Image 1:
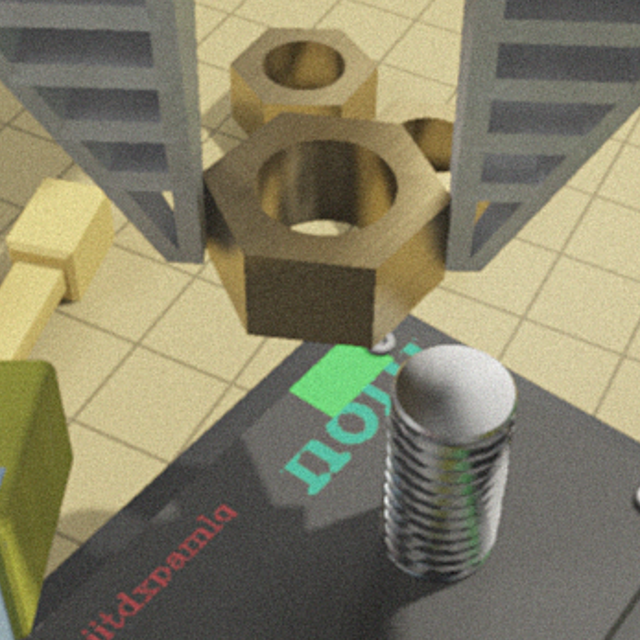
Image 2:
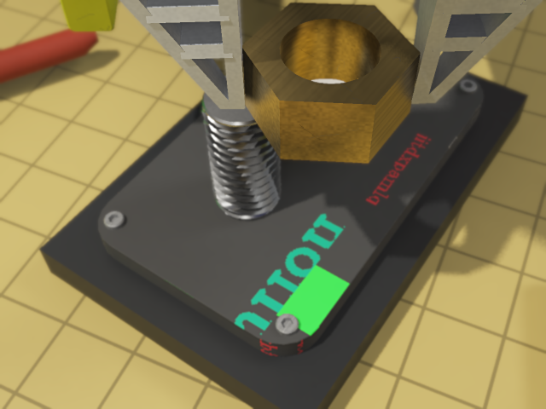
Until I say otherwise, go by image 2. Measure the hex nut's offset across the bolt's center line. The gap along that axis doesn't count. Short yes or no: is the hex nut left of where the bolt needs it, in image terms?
No
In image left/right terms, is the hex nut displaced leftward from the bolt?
No
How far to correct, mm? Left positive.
16.5 mm
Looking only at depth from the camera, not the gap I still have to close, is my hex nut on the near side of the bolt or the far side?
It's on the near side.
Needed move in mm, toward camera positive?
-12.3 mm
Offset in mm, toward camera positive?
12.3 mm
